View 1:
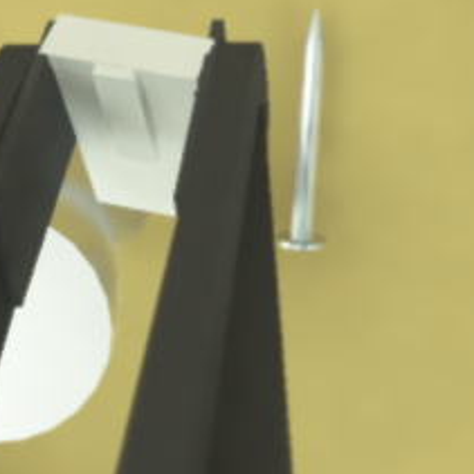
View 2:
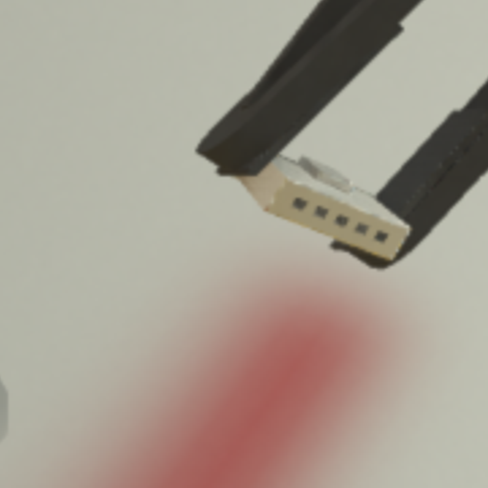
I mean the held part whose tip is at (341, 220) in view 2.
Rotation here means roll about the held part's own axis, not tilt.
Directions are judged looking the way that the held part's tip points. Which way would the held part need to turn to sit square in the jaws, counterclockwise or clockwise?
Counterclockwise
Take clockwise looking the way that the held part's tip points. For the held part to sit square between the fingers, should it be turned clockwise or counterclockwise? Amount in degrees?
Counterclockwise, 13°
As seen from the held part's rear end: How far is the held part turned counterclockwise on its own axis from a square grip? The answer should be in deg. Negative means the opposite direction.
-13
